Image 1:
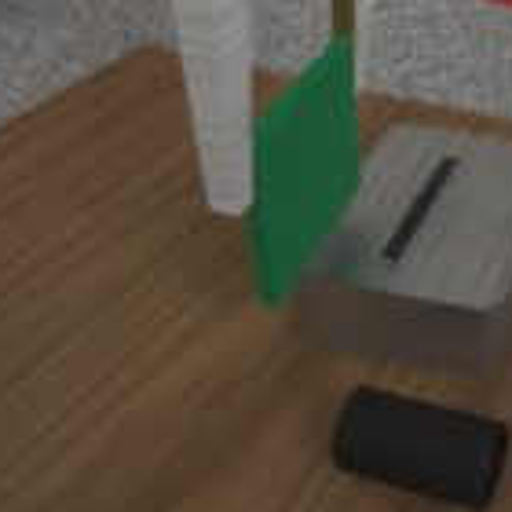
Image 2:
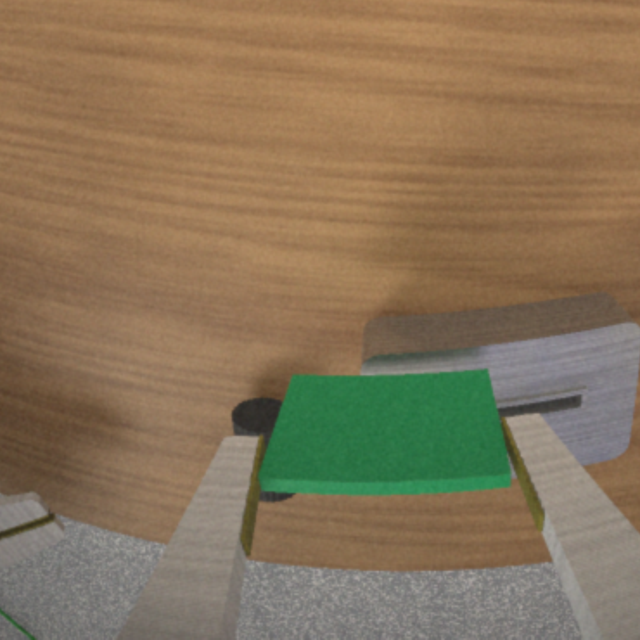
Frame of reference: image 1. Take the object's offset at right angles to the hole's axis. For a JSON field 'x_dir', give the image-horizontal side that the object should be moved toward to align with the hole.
right

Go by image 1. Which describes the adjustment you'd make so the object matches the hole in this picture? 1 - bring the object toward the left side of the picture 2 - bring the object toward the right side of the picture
2

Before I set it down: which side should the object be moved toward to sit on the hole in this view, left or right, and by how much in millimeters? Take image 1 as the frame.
Right, 26.8 millimeters

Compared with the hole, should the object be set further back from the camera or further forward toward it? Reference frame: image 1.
Further back

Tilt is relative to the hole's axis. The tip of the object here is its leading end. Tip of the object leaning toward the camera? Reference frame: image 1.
No

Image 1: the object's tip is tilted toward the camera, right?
no

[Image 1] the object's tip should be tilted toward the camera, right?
yes
